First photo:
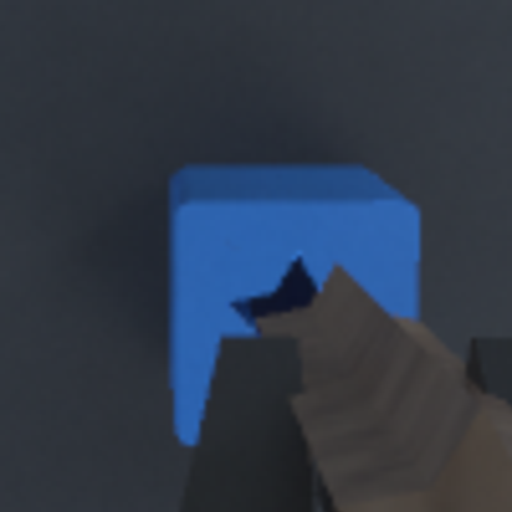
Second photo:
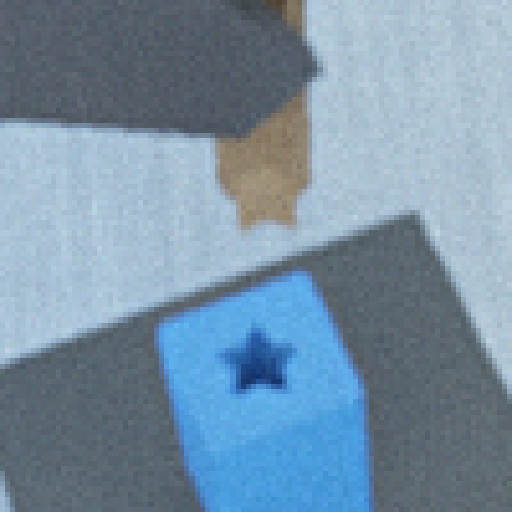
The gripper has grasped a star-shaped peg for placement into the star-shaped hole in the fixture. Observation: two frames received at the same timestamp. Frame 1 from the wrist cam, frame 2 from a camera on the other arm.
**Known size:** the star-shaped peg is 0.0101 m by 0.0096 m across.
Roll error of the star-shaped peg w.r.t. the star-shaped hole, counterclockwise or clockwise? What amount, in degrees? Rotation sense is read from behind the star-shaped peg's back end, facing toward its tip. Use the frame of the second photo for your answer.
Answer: Clockwise, 0.3°
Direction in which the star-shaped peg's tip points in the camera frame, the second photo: [-0.03, 0.41, 0.91]
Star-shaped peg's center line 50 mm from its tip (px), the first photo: (440, 499)
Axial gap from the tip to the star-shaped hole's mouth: 32 mm
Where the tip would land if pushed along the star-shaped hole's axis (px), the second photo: (287, 352)
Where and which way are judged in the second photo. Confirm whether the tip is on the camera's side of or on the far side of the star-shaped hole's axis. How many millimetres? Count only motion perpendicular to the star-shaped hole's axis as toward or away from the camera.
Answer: Far side, 1 mm
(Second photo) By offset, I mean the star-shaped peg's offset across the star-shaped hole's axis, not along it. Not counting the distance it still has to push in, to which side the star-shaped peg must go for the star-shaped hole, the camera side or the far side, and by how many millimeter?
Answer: To the camera side, 1 mm.
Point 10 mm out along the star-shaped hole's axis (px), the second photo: (251, 317)
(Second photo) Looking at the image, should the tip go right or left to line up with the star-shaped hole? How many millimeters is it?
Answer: Left, 3 mm
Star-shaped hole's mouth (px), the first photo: (296, 324)
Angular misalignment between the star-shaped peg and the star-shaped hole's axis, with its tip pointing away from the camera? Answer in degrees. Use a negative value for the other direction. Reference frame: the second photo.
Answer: -0.6
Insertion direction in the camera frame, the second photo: [0.00, 0.40, 0.92]
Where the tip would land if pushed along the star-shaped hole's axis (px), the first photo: (299, 279)
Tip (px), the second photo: (266, 198)
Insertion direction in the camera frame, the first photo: [0.04, -0.19, 0.98]
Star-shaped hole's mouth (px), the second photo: (258, 361)
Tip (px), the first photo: (335, 345)
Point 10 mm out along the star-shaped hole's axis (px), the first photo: (305, 345)
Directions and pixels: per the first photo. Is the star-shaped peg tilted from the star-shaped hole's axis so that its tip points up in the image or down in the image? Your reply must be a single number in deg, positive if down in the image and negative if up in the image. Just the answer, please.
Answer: 2.0
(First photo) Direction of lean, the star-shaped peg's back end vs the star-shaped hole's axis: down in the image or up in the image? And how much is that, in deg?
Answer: Up, 2.0°
